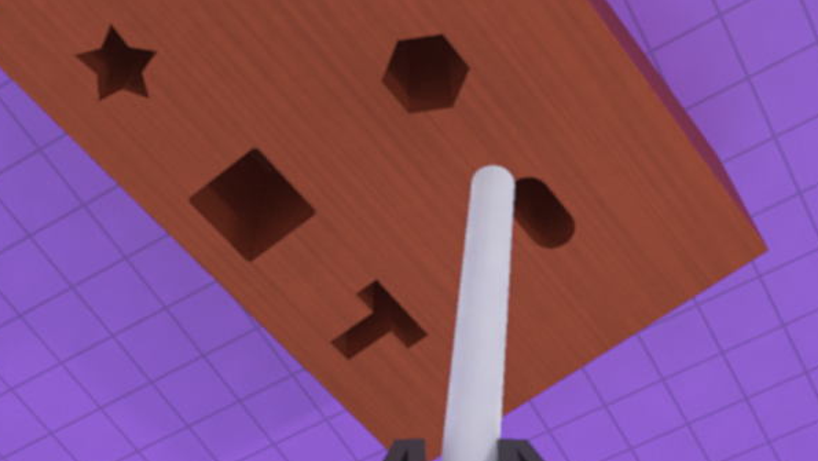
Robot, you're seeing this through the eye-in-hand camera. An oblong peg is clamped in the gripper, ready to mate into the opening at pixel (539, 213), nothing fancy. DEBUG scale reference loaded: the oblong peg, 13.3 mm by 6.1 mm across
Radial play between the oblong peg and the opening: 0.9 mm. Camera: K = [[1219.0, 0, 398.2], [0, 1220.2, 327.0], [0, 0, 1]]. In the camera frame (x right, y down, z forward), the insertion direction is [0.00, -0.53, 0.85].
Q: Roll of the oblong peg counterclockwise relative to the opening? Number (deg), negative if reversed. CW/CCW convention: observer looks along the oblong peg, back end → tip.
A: -38.7
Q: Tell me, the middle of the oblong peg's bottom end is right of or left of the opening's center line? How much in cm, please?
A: Left, 0.71 cm
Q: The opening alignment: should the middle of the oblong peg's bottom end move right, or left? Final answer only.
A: Right
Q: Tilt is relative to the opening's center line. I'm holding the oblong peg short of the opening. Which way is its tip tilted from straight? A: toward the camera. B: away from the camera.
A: A
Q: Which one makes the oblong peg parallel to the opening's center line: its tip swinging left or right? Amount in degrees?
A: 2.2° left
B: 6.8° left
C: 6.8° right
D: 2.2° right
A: B
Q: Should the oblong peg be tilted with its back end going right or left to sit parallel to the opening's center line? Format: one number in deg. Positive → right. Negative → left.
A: 6.8
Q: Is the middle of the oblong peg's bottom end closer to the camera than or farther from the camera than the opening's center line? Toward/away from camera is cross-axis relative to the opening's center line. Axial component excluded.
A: Closer
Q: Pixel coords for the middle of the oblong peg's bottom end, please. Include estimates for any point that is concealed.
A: [492, 203]
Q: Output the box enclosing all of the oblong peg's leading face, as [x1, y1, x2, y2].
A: [473, 167, 510, 238]
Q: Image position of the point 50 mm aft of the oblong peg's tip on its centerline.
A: [473, 427]
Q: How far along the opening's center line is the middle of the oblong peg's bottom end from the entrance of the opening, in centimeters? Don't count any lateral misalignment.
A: 2.18 cm
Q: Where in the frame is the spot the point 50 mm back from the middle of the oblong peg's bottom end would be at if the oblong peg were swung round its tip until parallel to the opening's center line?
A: [520, 399]
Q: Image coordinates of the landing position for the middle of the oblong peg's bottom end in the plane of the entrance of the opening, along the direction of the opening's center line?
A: [483, 144]
